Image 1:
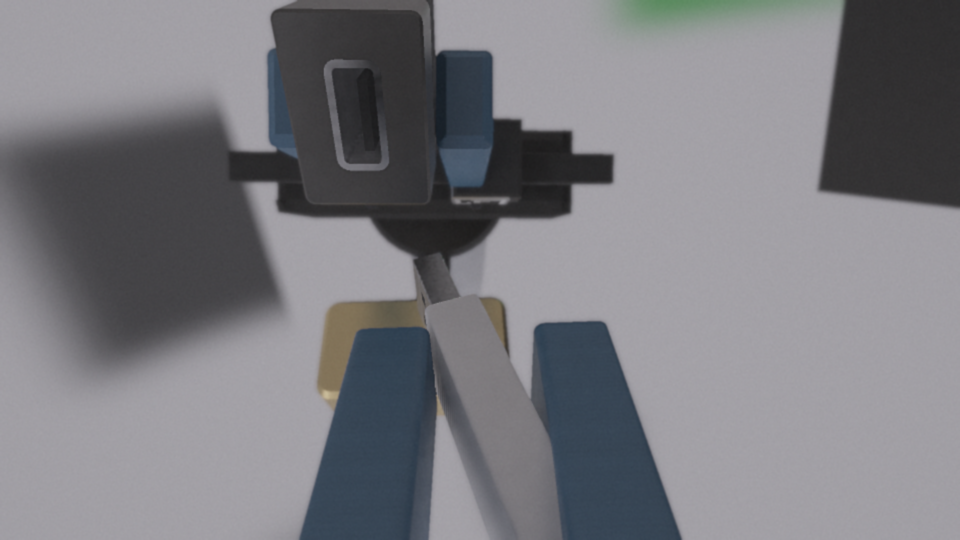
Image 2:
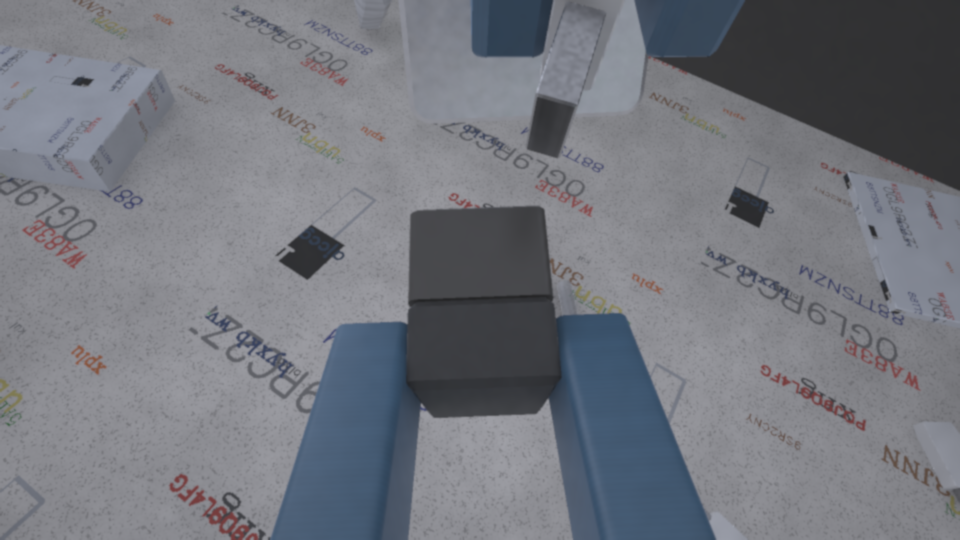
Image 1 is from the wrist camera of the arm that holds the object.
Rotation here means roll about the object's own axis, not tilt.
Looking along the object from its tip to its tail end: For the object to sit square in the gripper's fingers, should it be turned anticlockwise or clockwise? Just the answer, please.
Clockwise
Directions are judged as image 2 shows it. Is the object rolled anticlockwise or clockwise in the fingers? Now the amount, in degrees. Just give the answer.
1.9° anticlockwise
